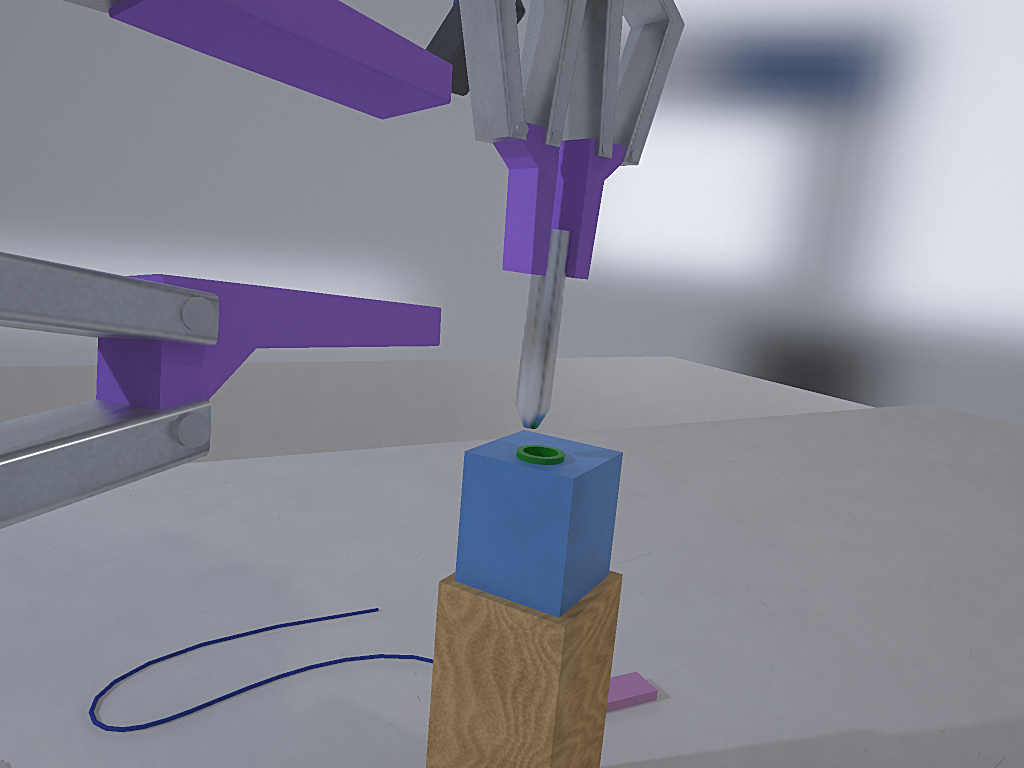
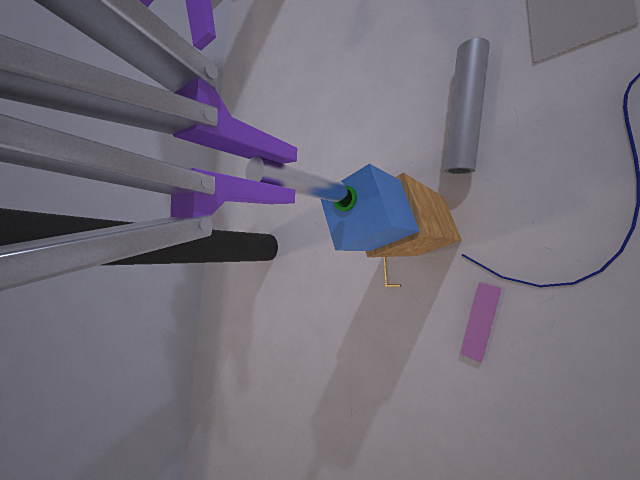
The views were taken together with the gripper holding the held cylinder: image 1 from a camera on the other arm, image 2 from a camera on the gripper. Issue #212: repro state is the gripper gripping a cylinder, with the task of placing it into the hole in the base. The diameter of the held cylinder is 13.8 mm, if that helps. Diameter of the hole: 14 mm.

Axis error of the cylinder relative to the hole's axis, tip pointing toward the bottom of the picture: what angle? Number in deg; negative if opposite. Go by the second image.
-2
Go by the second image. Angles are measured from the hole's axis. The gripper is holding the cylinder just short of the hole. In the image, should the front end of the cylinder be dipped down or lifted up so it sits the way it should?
down
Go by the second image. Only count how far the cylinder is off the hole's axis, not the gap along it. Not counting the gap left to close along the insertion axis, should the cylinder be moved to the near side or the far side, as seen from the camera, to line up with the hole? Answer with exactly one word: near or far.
far
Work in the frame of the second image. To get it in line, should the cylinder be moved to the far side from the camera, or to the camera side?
To the far side from the camera, 5.0 mm.
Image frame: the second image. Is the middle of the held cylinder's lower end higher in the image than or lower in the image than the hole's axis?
higher
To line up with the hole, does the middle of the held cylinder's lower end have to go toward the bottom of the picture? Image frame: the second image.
yes
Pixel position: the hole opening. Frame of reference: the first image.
(540, 451)
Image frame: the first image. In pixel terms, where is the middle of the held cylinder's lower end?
(530, 426)
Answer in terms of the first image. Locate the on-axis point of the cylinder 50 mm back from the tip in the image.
(545, 300)
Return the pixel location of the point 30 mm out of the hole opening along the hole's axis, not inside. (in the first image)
(547, 376)
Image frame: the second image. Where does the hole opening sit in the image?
(343, 198)
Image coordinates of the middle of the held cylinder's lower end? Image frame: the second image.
(343, 193)
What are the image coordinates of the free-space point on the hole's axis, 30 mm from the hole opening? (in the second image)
(318, 190)
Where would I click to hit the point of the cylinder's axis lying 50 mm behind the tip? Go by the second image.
(293, 180)
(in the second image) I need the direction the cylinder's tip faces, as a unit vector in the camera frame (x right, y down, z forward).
[0.62, 0.01, 0.78]
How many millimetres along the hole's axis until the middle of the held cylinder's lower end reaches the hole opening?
8.7 mm
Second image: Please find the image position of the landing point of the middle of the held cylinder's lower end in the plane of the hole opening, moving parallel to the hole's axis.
(350, 195)
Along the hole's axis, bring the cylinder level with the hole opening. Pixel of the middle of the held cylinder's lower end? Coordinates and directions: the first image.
(528, 448)
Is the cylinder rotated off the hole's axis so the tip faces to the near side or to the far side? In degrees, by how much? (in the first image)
near side, 1°
